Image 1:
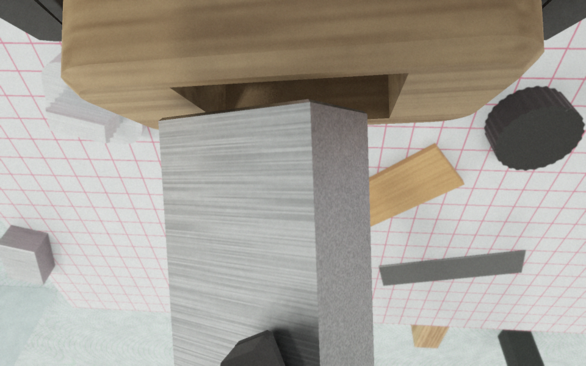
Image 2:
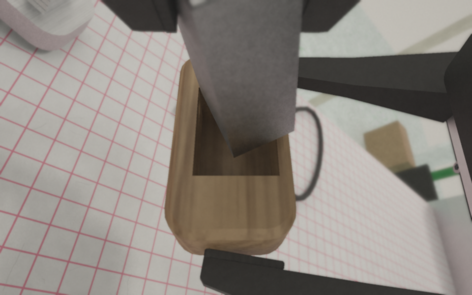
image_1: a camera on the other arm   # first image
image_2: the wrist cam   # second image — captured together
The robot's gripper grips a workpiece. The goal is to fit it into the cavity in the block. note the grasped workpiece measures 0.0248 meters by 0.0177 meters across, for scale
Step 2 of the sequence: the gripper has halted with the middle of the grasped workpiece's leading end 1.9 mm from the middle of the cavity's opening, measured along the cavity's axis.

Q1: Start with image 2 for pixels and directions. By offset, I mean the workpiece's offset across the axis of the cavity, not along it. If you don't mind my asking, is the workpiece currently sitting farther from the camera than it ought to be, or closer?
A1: farther
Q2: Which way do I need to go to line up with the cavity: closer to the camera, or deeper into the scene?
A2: Closer to the camera.
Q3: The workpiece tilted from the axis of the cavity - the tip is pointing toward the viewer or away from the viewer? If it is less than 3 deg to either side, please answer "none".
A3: none
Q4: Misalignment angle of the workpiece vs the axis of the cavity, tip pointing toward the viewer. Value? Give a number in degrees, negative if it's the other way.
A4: -1.0
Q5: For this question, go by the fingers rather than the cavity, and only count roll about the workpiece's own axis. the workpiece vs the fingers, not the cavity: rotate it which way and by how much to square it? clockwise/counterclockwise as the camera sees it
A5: clockwise, 22.9°
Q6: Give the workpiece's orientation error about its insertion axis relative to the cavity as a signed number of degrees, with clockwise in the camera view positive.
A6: -23.1°
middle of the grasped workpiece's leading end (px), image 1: [264, 114]
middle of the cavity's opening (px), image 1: [296, 105]
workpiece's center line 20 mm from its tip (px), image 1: [270, 249]
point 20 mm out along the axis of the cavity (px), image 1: [297, 238]
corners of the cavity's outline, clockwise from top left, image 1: [169, 87], [408, 73], [389, 118], [225, 125]
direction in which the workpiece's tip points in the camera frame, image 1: [-0.04, -1.00, -0.07]
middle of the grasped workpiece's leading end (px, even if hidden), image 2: [245, 111]
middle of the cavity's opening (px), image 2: [235, 127]
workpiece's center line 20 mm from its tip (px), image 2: [236, 60]
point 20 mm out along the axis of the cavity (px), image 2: [237, 78]
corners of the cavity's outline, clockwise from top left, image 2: [198, 87], [272, 87], [279, 175], [192, 175]
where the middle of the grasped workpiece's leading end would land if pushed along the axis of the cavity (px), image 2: [245, 115]
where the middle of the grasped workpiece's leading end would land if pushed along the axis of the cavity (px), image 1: [264, 101]
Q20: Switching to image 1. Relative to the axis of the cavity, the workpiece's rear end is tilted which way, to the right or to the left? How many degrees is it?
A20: 2.0 deg right
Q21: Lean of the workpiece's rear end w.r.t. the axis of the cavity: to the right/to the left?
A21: right
